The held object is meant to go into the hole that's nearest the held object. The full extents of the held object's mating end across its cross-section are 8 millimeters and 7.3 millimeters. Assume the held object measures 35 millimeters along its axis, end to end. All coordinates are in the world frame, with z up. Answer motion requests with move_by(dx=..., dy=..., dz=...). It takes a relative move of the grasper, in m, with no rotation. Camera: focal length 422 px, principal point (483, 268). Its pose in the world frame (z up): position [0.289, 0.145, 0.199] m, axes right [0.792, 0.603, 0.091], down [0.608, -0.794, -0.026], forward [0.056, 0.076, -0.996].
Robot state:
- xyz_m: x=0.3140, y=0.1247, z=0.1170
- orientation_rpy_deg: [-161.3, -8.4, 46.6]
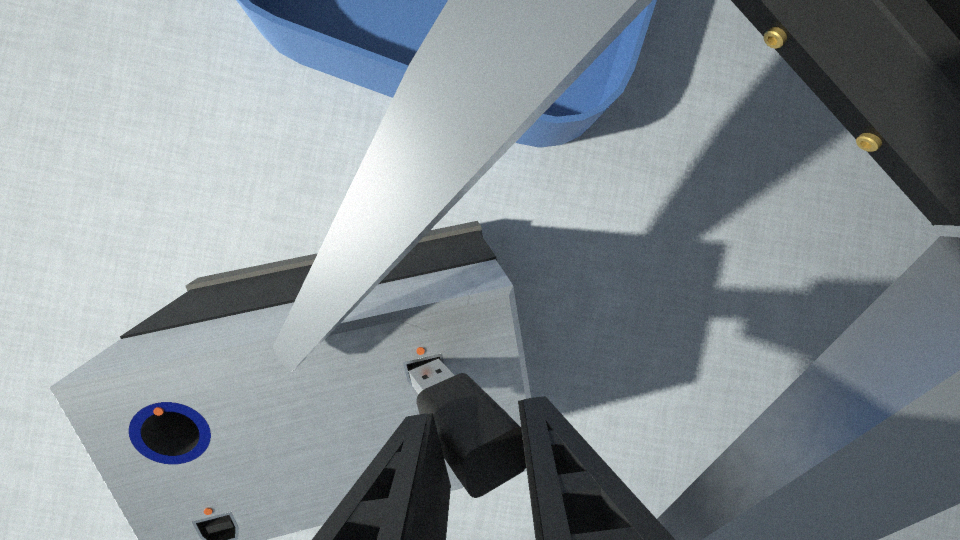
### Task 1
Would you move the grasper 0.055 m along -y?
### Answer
move_by(dx=0.0000, dy=-0.0550, dz=0.0000)
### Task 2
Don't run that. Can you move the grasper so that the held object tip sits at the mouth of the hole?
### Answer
move_by(dx=-0.0004, dy=0.0004, dz=-0.0013)
